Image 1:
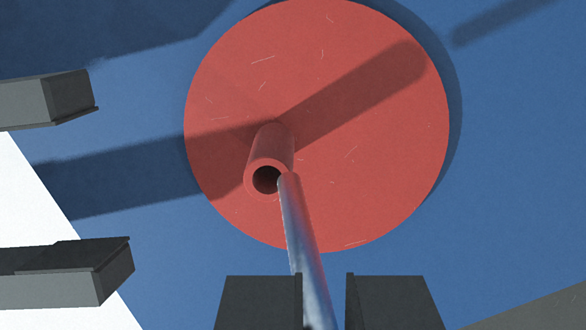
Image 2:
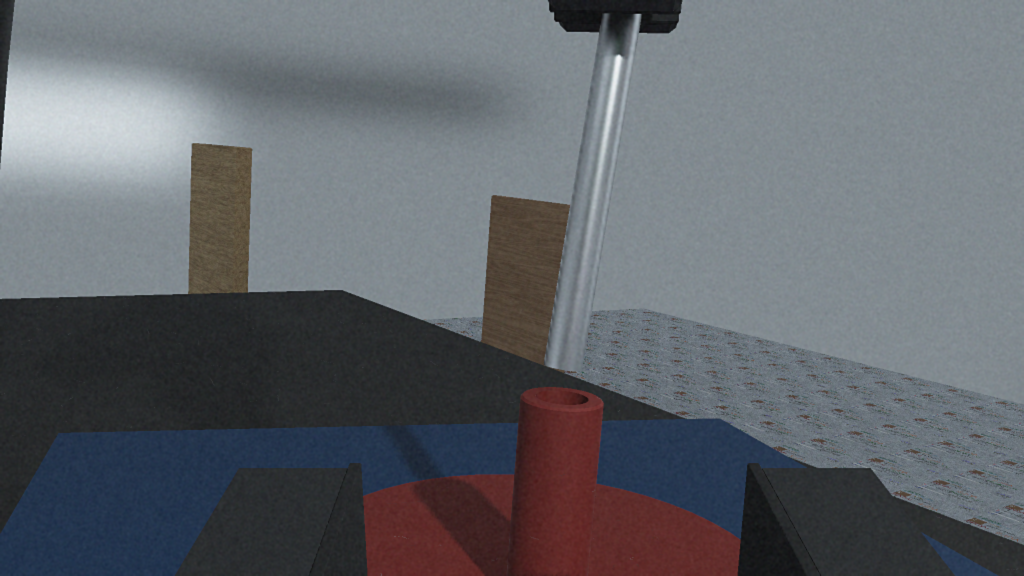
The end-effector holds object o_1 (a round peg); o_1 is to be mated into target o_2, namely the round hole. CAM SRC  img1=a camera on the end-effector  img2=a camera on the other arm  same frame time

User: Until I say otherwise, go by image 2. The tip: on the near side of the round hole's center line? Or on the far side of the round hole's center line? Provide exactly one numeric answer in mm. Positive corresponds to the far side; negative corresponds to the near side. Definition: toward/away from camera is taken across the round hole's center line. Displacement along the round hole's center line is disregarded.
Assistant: 6.3
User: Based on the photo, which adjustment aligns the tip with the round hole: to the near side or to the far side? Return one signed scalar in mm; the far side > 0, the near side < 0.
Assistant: -6.3
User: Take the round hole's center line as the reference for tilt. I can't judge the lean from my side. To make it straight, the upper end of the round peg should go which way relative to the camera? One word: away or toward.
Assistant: toward
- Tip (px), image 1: [289, 182]
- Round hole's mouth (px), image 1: [267, 180]
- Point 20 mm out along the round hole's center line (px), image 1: [262, 209]
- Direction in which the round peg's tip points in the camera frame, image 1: [-0.10, -0.40, 0.91]
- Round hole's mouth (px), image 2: [562, 397]
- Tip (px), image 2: [562, 367]
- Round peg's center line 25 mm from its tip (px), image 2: [586, 225]
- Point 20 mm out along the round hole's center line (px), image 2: [572, 279]
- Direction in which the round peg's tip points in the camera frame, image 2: [-0.16, 0.99, 0.03]
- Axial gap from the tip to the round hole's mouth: 3.7 mm
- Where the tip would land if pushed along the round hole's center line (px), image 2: [561, 388]
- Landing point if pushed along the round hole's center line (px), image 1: [289, 177]
